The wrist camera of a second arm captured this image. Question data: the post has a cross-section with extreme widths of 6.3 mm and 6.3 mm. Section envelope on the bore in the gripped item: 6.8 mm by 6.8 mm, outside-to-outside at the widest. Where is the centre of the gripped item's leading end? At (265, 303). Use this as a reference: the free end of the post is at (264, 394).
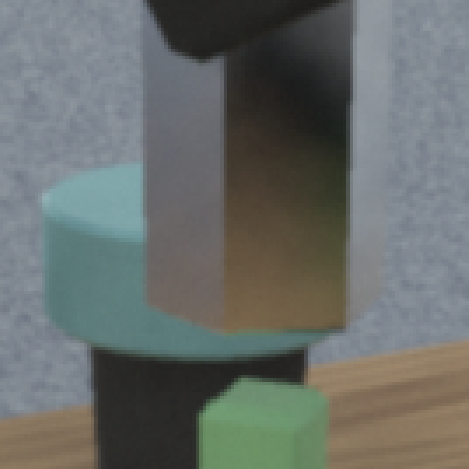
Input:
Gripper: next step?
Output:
It's lined up and straight, so push it straight on.
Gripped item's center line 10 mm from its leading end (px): (267, 135)
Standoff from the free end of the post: 5.7 mm
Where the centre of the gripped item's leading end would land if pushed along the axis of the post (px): (264, 394)
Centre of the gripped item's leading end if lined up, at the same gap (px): (265, 303)
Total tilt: 0°
